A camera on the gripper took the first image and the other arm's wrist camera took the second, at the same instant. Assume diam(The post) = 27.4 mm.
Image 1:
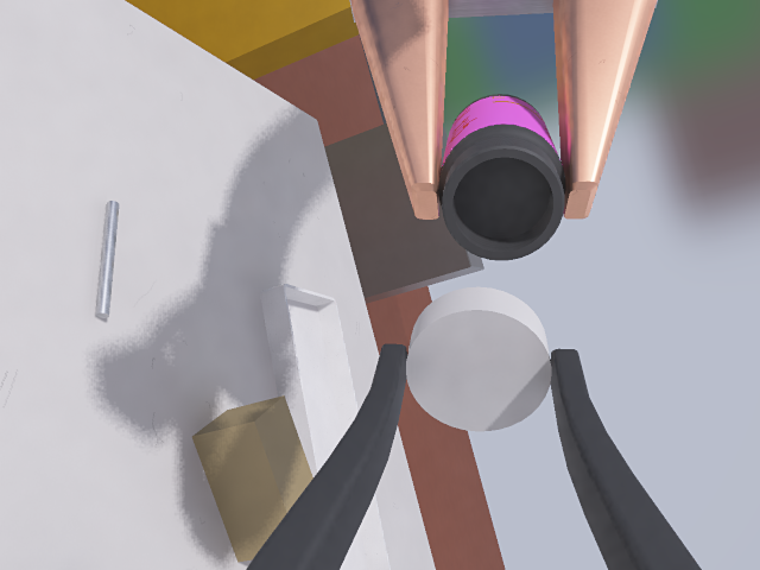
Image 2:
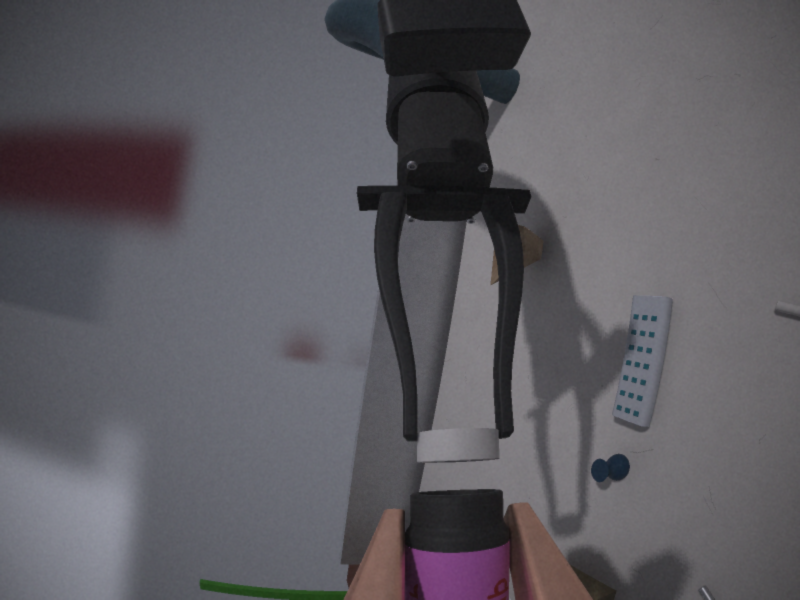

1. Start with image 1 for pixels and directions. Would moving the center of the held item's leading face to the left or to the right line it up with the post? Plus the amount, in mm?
6.3 mm right
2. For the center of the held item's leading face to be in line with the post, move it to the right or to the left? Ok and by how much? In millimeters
6.3 mm right
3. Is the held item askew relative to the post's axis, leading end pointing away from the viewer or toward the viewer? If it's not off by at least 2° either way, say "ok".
ok
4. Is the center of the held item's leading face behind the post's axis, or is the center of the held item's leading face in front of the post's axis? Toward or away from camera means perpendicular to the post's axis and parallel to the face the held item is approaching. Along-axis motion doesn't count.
behind
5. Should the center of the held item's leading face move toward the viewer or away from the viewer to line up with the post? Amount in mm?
30.9 mm toward
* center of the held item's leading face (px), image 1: [477, 346]
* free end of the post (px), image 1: [502, 206]
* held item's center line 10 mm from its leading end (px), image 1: [477, 370]
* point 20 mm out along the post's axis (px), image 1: [505, 238]
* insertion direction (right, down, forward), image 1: [0.14, -0.43, 0.89]
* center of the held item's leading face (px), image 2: [458, 461]
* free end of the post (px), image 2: [456, 492]
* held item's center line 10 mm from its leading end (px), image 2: [457, 436]
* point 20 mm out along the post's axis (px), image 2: [455, 427]
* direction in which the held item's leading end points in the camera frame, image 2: [0.00, 0.90, -0.43]
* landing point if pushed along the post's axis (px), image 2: [459, 487]
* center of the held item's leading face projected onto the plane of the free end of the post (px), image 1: [478, 325]
